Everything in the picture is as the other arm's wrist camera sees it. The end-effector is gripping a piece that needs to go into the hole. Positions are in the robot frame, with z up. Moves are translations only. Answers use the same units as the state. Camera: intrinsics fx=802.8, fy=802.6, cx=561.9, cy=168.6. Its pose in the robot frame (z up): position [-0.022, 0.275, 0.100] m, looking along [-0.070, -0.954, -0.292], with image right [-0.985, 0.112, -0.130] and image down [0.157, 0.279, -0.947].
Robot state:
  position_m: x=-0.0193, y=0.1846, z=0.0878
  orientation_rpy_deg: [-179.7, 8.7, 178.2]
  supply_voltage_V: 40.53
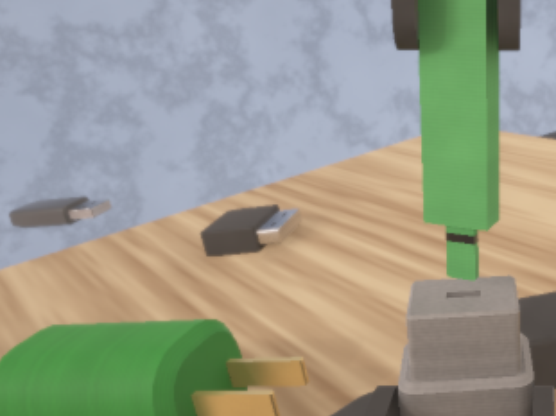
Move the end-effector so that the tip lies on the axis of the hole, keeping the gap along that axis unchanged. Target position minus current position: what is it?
x=0.0000, y=0.0000, z=0.0000
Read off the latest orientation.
[-179.7, 8.7, 178.2]
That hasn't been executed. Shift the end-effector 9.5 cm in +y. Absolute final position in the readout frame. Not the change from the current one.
x=-0.0193, y=0.2796, z=0.0878
